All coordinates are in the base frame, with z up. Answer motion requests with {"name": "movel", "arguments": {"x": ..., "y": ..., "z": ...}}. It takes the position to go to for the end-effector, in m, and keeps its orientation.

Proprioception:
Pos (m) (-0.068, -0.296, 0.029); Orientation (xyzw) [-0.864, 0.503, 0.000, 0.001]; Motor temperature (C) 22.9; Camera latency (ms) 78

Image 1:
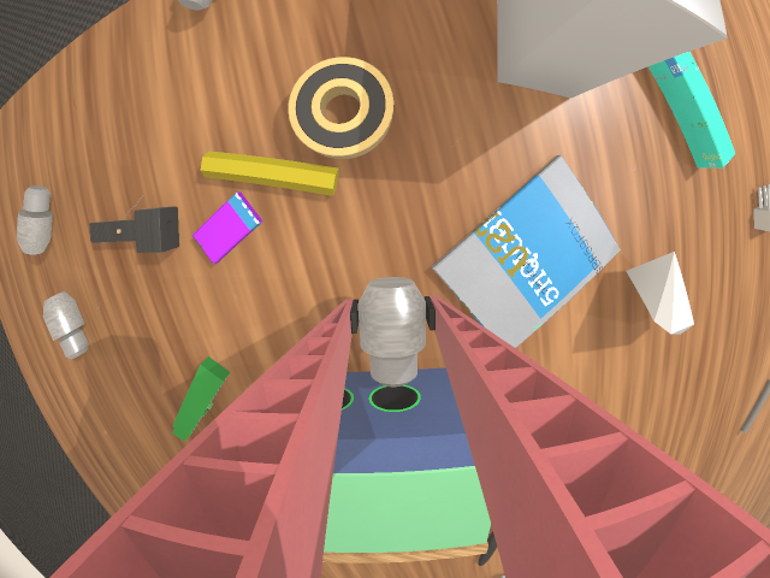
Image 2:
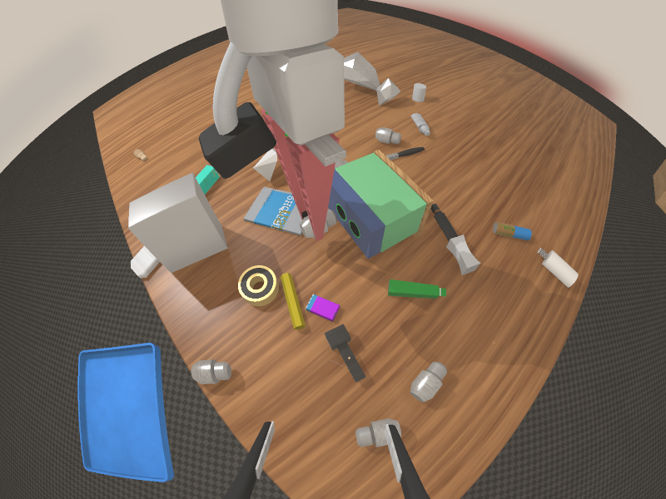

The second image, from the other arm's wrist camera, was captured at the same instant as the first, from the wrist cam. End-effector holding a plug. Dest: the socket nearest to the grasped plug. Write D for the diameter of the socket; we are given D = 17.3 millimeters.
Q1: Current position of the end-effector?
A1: (-0.068, -0.296, 0.029)

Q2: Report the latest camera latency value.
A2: 78 ms
